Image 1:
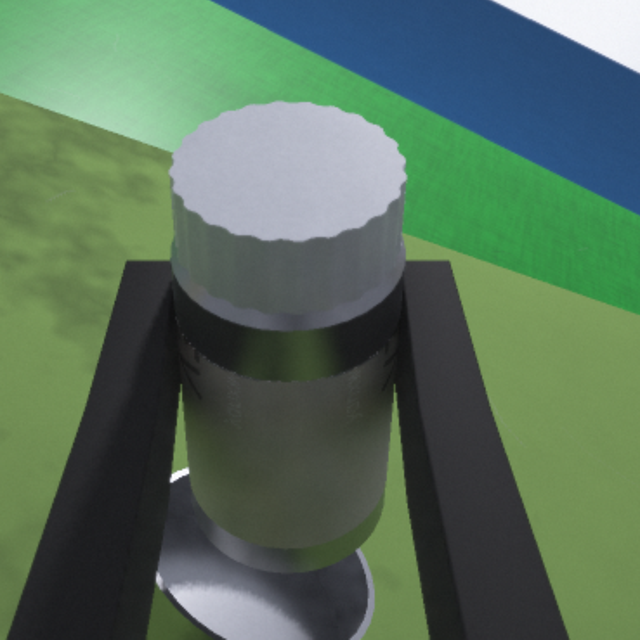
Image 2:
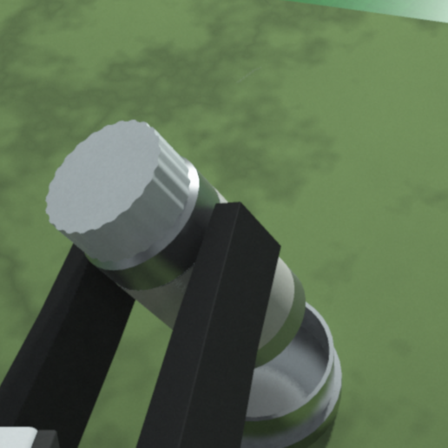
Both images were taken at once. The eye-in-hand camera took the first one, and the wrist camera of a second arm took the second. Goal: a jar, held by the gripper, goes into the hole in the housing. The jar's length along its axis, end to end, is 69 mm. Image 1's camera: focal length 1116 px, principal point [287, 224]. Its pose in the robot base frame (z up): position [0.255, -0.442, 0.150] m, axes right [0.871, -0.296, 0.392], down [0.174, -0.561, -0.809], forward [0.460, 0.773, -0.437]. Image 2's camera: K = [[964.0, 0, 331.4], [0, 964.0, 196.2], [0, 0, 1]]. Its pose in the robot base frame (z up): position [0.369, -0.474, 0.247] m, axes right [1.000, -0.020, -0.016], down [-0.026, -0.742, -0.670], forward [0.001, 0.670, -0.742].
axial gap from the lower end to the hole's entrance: 12 mm
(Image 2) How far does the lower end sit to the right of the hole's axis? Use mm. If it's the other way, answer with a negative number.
1
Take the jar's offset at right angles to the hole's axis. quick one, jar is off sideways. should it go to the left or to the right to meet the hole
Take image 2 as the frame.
to the left
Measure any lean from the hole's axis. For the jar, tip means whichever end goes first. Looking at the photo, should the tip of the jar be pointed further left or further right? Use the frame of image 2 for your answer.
It should be pointed further left.
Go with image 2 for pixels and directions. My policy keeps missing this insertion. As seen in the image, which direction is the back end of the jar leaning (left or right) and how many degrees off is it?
Left, 25.3 degrees
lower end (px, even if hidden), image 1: [288, 496]
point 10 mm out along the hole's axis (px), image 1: [283, 514]
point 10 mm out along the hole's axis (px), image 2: [253, 331]
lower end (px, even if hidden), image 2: [256, 320]
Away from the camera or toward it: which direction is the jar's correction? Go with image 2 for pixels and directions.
Toward the camera.
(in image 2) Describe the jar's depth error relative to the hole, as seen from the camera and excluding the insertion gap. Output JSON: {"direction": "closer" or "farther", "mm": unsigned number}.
{"direction": "farther", "mm": 2}
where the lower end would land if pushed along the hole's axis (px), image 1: [260, 545]
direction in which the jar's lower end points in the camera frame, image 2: [0.44, 0.56, 0.71]
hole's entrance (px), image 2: [256, 351]
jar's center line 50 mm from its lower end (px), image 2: [150, 220]
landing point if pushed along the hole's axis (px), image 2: [259, 345]
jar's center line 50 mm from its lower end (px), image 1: [288, 273]
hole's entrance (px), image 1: [260, 555]
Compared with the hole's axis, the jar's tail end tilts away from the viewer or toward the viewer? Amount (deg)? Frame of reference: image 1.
toward, 18.7°
